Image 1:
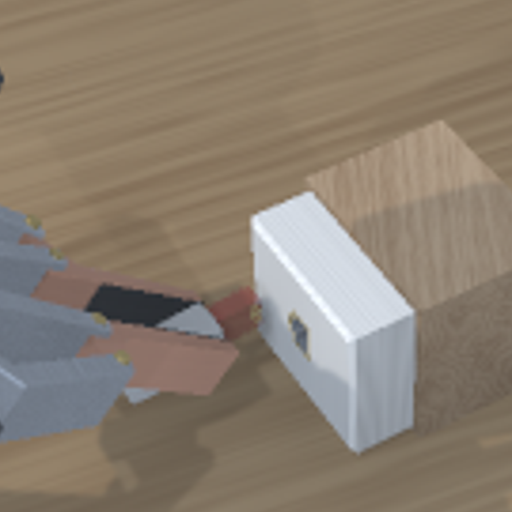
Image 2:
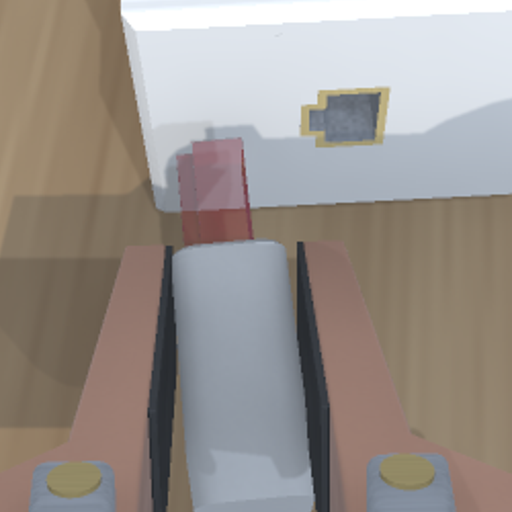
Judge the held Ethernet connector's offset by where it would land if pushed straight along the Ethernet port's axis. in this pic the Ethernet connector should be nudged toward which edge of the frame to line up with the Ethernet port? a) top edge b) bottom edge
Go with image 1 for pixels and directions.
b

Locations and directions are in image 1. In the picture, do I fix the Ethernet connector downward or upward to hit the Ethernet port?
Fix it downward in the picture.

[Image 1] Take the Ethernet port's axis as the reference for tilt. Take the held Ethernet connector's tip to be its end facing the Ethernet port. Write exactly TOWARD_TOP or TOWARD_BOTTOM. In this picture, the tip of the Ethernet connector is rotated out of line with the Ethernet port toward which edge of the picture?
TOWARD_TOP

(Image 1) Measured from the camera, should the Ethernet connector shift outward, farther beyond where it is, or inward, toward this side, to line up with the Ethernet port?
Inward
